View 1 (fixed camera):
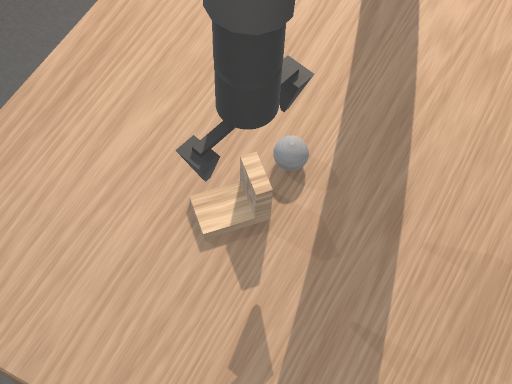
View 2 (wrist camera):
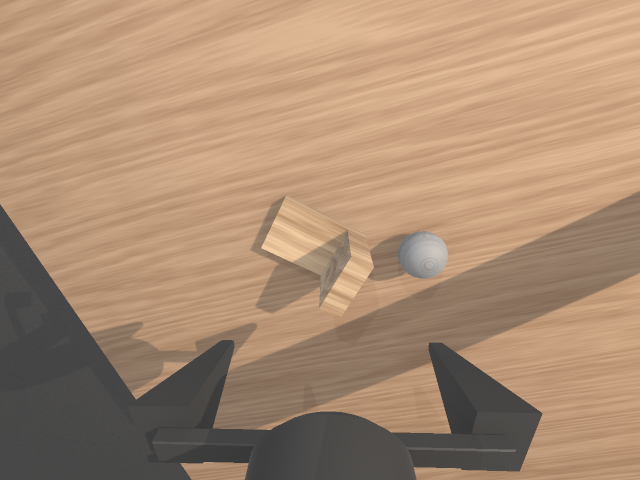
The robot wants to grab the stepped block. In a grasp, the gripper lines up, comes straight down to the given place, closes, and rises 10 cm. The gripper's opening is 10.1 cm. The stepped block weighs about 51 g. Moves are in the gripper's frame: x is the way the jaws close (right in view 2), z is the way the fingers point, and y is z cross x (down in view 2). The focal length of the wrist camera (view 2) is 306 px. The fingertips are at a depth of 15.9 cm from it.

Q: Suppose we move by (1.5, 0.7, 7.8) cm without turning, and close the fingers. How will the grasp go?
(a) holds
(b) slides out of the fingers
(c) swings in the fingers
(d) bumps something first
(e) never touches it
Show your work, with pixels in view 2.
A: Open fingertips: (284, 278) and (417, 279)
Their height above the table: 4.2 cm
Way in: clear.
The fingers overlap it by 1.8 cm from their tips.
Width at the pads: 2.5 cm
Once gripped, the pads press on it head-on.
Weight: about 51 g
Center of mass: (327, 255), 1.5 cm horizontally from the middle of where it's gripped
The pads can hold that.
Answer: a

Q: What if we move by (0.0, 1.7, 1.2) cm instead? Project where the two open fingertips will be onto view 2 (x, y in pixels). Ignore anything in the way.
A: (243, 350) and (418, 352)

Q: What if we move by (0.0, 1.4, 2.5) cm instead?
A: (248, 333) and (413, 334)
